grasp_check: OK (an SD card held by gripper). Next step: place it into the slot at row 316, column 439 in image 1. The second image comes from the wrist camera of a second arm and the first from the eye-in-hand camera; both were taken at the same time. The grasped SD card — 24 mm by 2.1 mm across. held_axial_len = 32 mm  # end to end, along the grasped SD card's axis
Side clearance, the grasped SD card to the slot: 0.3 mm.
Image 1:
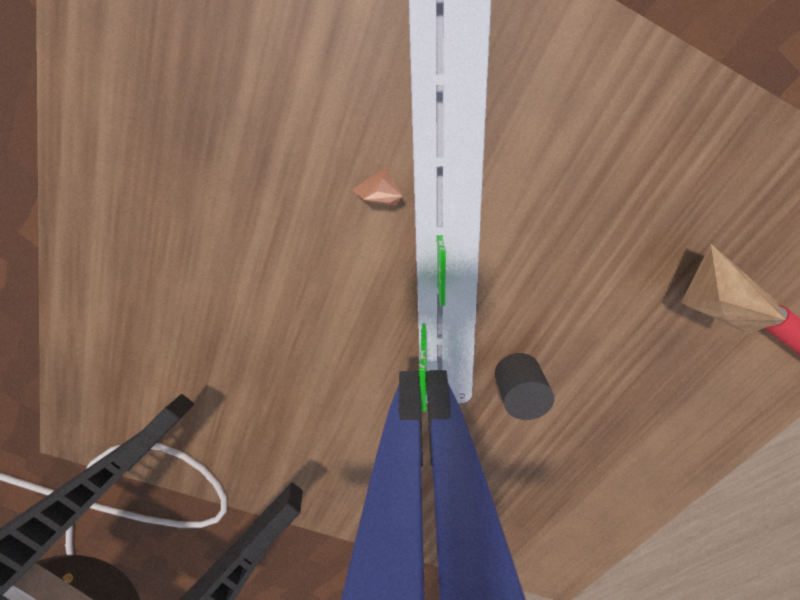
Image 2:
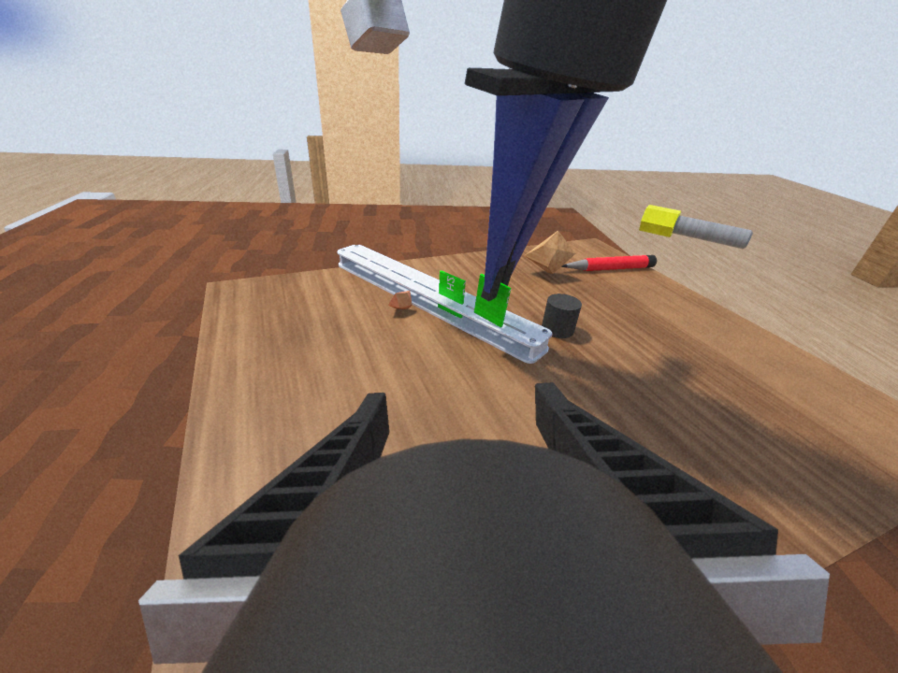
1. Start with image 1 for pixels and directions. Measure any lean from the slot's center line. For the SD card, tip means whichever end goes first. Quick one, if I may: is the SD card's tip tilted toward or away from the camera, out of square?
Toward

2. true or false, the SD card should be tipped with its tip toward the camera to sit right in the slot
false

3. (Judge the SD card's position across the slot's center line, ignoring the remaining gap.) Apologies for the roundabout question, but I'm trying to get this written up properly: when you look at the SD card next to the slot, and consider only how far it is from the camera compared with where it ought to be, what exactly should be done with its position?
Move it closer to the camera

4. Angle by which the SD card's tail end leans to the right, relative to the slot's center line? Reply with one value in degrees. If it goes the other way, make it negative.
-3
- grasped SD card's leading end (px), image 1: (424, 343)
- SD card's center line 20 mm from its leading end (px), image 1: (423, 371)
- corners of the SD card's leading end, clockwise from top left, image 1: (421, 323), (426, 323), (427, 362), (423, 362)
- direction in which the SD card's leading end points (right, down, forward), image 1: [0.08, -0.52, 0.85]
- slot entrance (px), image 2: (479, 311)
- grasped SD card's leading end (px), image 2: (487, 319)
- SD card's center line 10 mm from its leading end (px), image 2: (490, 308)
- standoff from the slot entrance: 2.3 mm
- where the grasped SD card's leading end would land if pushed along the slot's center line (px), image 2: (487, 322)
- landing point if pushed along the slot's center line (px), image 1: (424, 340)

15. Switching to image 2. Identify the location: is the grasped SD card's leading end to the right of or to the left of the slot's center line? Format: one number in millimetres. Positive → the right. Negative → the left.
6.9

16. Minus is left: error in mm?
6.9 mm
